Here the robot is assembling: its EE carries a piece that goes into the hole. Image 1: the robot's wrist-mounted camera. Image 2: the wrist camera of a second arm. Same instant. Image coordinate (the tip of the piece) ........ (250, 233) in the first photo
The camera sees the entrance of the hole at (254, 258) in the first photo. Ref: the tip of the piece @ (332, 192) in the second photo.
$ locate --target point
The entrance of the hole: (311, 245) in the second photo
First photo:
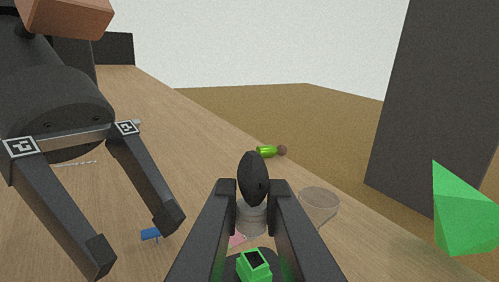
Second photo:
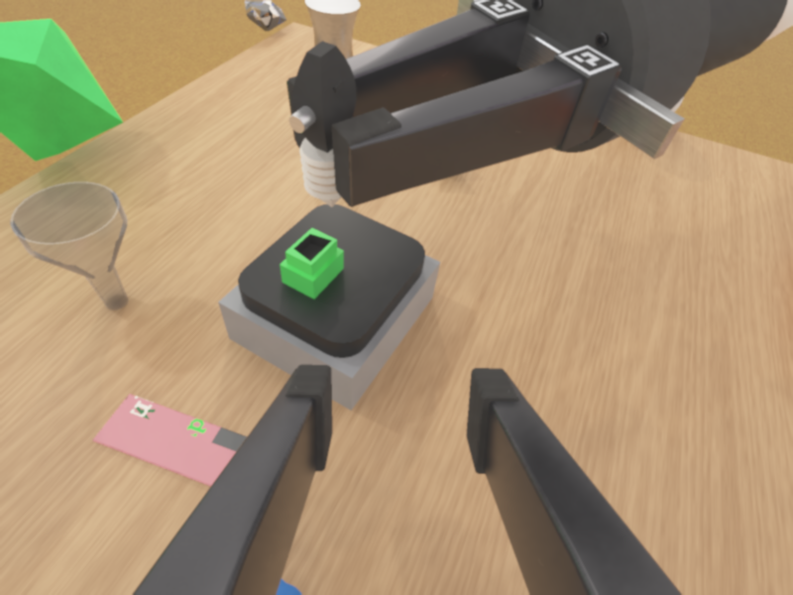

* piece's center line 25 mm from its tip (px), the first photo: (251, 197)
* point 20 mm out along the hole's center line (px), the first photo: (256, 235)
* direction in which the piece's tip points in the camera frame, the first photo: [-0.03, 0.95, 0.30]
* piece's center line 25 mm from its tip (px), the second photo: (327, 134)
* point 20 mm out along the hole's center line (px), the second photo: (309, 207)
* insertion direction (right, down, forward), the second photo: [-0.09, 0.65, 0.76]
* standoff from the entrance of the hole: 27.2 mm
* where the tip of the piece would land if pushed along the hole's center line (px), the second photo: (333, 246)
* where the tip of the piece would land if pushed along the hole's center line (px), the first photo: (248, 267)

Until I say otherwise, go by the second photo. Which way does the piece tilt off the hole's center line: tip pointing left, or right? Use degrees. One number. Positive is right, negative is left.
+3

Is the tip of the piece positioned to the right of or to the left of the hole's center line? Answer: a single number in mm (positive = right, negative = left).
+8.7

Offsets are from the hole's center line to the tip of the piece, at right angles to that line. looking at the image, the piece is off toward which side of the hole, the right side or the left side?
the right side

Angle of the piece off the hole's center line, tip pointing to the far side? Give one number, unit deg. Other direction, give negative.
+4

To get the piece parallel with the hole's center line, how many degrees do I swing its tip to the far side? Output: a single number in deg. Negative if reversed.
-4
